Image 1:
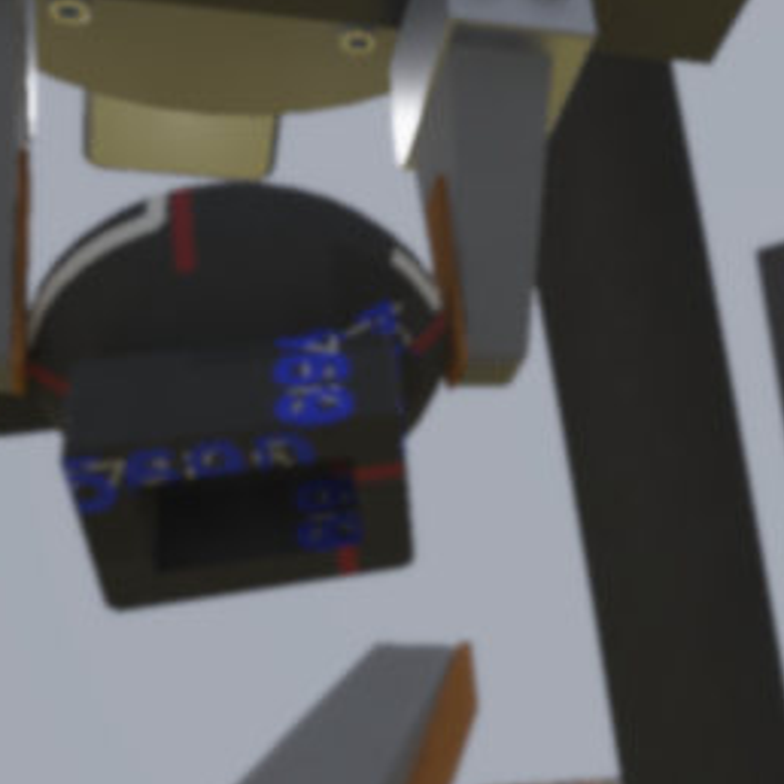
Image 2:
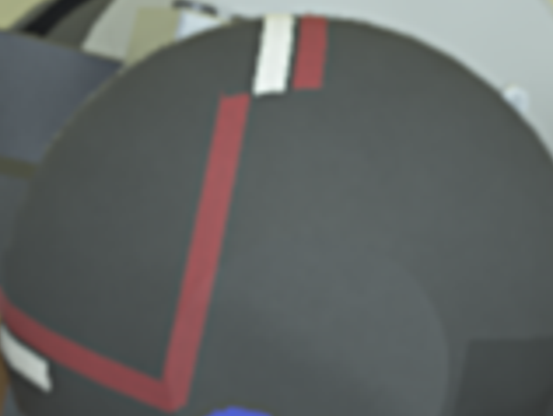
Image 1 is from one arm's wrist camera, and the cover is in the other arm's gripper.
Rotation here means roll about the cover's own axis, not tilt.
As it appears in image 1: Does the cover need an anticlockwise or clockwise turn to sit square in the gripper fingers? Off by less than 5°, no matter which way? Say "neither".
clockwise

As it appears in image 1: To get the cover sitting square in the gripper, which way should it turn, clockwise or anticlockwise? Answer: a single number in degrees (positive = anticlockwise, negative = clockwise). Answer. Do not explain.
-11

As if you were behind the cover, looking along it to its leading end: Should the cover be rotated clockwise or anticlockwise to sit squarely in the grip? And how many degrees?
anticlockwise, 11°
